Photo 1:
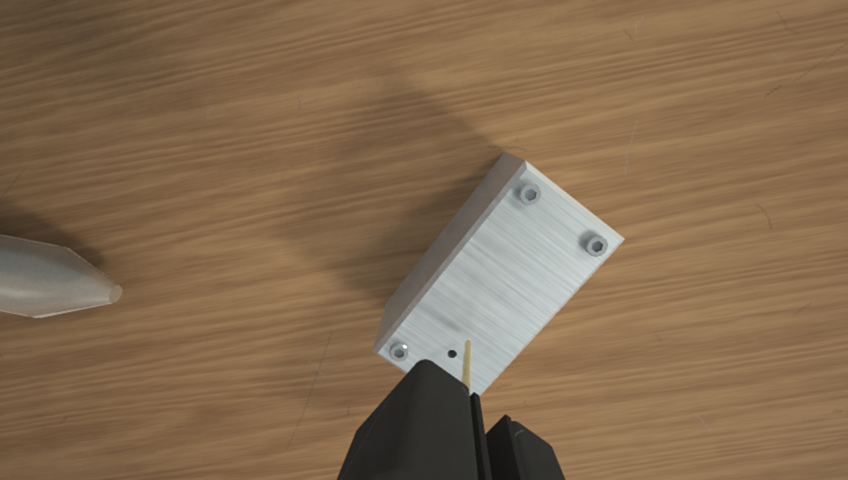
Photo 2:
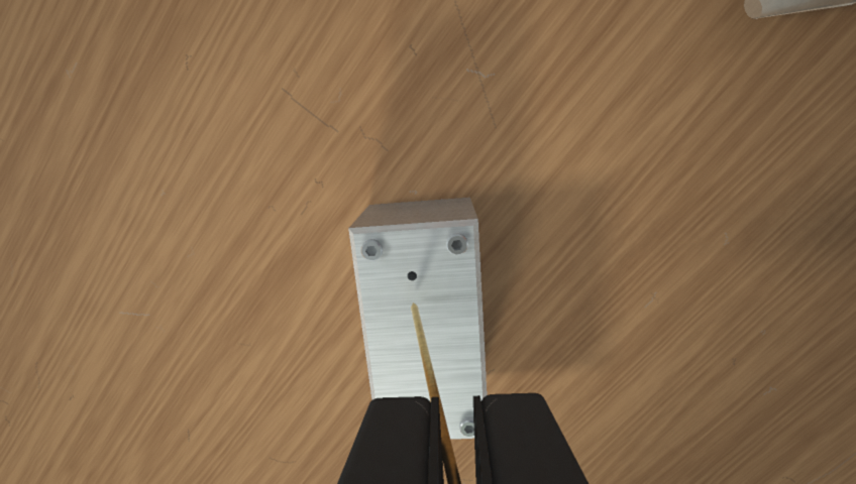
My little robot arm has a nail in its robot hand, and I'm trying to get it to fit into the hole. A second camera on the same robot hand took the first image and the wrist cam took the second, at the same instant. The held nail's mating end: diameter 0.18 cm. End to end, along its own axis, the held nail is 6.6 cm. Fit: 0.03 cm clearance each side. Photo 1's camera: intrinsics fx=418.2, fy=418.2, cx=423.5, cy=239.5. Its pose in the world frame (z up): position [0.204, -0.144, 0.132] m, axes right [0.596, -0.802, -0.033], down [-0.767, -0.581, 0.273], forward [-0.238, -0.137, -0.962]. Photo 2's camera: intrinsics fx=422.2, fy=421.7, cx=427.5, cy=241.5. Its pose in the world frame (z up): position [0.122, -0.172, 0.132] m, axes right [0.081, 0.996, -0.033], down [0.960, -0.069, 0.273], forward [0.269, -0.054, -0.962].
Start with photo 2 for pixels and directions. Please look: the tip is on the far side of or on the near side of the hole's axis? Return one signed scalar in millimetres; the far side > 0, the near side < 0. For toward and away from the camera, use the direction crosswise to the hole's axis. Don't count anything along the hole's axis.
6.4

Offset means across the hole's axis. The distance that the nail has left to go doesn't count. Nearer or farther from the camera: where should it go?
nearer

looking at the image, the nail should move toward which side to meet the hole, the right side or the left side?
the left side

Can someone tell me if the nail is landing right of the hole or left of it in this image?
It's landing right of it.

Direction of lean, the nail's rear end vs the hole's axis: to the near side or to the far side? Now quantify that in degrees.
1° to the far side
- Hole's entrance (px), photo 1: (452, 354)
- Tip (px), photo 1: (468, 339)
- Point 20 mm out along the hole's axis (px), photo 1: (455, 402)
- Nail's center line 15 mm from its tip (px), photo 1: (466, 363)
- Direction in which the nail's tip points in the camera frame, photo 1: [0.13, -0.13, 0.98]
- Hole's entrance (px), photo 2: (412, 276)
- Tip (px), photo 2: (413, 302)
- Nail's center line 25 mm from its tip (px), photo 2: (426, 360)
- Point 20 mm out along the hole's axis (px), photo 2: (405, 310)
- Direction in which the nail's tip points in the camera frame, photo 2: [-0.14, -0.31, 0.94]
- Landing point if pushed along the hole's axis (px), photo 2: (413, 300)
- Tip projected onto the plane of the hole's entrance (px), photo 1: (468, 336)

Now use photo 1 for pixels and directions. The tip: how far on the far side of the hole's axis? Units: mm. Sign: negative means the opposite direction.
-4.7

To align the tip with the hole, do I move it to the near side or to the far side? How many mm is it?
4.7 mm to the far side
